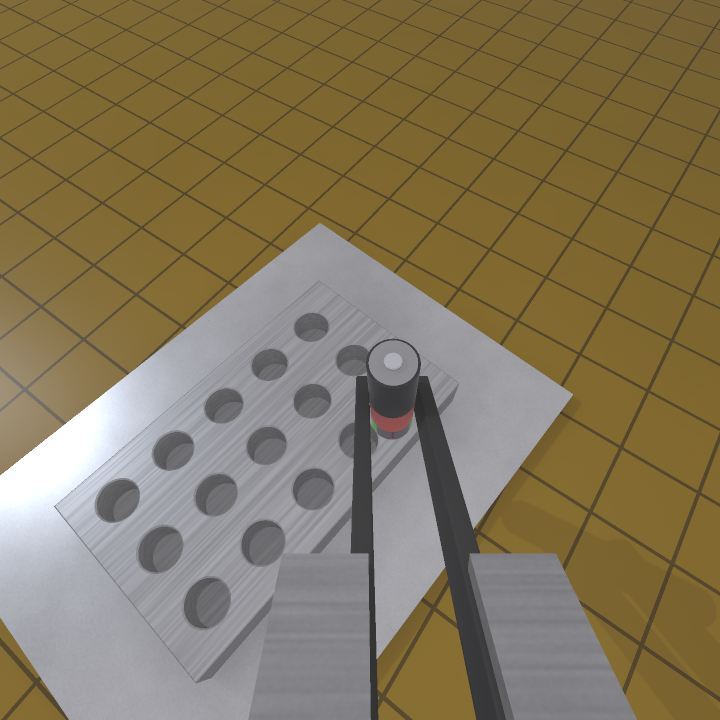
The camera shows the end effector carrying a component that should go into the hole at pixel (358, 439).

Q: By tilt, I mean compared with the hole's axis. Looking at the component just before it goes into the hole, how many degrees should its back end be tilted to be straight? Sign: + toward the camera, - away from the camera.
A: -5°
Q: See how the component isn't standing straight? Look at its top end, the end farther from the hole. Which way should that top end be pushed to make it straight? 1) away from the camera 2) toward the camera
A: 1
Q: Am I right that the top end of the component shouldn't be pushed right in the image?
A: No
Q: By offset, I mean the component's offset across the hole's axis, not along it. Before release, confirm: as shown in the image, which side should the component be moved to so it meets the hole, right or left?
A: Left
